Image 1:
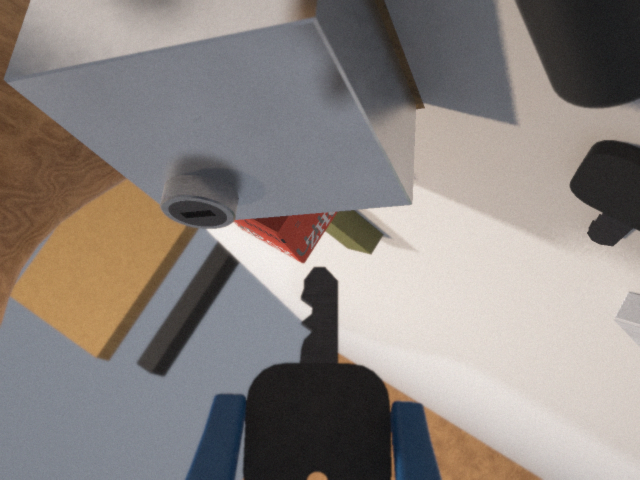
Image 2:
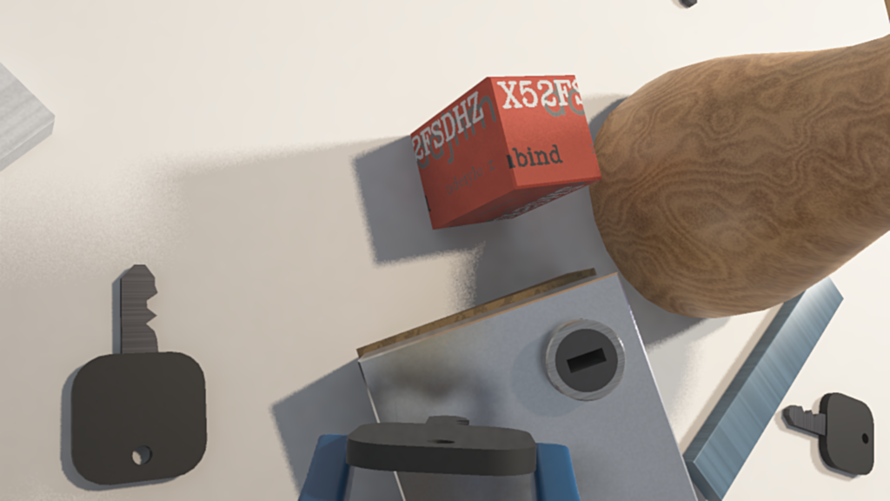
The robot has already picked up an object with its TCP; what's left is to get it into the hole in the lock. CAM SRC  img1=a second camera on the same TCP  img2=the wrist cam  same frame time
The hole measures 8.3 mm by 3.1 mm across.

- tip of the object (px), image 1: (319, 268)
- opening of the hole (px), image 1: (197, 214)
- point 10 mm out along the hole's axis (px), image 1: (190, 253)
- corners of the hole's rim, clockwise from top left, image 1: (179, 212), (210, 209), (216, 215), (186, 218)
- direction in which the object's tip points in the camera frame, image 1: [0.01, -0.93, 0.36]
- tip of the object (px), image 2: (449, 422)
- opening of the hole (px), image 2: (586, 360)
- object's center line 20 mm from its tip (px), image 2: (445, 435)
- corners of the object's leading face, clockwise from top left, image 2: (443, 415), (455, 415), (455, 428), (443, 428)
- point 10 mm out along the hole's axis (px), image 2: (597, 363)
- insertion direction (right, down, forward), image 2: [-0.04, 0.07, 1.00]
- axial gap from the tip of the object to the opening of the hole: 15 mm
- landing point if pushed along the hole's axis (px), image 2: (446, 411)
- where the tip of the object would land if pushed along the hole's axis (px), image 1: (325, 201)

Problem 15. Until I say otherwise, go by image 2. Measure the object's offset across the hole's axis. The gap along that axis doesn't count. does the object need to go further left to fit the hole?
no

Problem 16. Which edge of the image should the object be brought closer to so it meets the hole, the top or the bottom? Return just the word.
top

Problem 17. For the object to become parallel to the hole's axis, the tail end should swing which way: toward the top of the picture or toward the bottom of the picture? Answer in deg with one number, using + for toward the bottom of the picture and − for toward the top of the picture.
2

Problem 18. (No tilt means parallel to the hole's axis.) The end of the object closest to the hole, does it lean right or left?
It leans right.

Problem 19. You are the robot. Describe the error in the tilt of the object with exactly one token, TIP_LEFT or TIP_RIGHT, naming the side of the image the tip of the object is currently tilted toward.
TIP_RIGHT

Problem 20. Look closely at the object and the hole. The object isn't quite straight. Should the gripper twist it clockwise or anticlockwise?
anticlockwise

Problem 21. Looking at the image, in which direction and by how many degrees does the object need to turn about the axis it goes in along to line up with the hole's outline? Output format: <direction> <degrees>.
counterclockwise 21

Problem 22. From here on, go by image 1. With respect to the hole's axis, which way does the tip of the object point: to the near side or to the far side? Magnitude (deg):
1° to the near side
